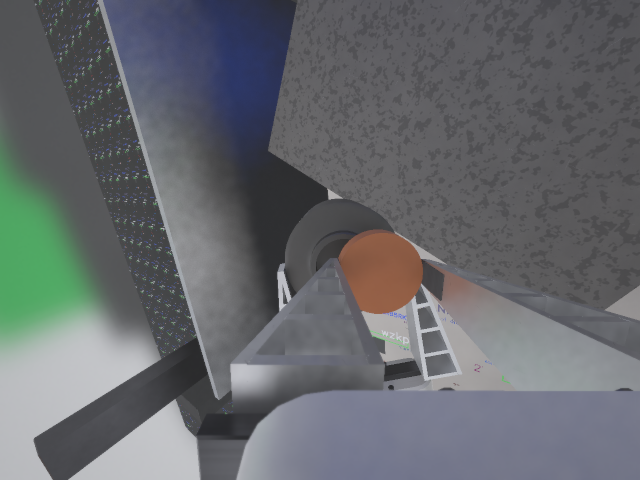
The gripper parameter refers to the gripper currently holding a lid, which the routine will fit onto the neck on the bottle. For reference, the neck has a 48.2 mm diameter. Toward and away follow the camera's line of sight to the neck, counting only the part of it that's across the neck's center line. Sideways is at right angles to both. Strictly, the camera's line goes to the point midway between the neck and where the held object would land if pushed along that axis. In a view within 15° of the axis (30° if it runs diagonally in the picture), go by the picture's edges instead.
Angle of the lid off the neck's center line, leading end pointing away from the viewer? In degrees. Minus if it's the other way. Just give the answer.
-1
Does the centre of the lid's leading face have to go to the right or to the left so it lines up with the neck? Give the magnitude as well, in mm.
20.3 mm left
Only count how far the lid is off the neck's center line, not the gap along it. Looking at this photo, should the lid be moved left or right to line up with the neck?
It should be moved left.
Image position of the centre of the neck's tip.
(343, 266)
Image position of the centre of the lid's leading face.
(375, 267)
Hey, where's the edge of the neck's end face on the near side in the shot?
(331, 236)
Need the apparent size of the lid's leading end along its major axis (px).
78
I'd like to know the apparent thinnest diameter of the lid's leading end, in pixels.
74
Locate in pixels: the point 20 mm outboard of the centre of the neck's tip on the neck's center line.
(345, 275)
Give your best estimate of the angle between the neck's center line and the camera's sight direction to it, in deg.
17
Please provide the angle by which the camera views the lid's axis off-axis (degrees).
21
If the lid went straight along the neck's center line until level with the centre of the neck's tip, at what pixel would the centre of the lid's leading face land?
(374, 266)
